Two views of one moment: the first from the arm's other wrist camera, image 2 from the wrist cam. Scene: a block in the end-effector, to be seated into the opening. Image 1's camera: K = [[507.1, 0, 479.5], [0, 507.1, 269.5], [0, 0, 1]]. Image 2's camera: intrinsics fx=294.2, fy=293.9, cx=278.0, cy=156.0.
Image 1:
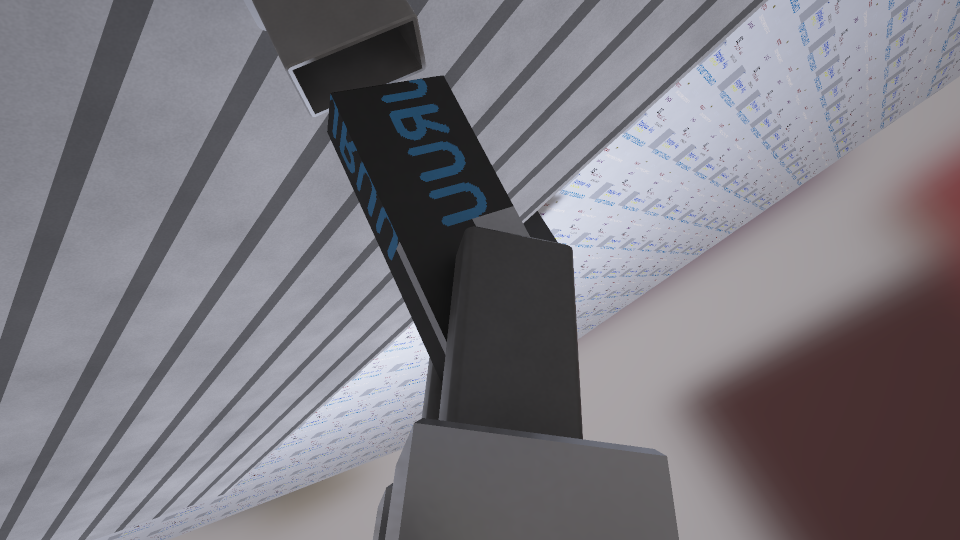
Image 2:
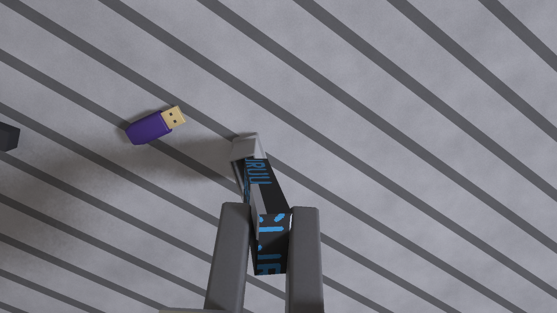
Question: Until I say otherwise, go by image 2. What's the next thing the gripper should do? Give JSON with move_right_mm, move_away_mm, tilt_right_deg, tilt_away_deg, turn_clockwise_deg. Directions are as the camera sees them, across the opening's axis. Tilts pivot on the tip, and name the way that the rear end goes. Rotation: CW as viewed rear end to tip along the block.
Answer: {"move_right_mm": -3.6, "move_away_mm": 3.1, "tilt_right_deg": -8, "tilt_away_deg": 1, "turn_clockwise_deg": -19}
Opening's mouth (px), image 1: (362, 69)
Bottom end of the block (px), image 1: (384, 101)
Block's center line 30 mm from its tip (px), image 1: (439, 213)
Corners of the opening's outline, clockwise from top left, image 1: (292, 70), (413, 20), (422, 68), (315, 114)
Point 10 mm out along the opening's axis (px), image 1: (379, 100)
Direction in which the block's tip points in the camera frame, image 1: [-0.44, -0.87, 0.23]
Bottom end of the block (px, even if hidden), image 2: (255, 179)
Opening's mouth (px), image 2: (248, 179)
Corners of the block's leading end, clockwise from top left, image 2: (246, 159), (265, 159), (263, 199), (244, 199)
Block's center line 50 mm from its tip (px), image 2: (267, 226)
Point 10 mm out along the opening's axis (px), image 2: (247, 186)
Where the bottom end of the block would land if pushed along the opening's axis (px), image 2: (255, 175)
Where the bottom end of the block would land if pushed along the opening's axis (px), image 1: (373, 81)
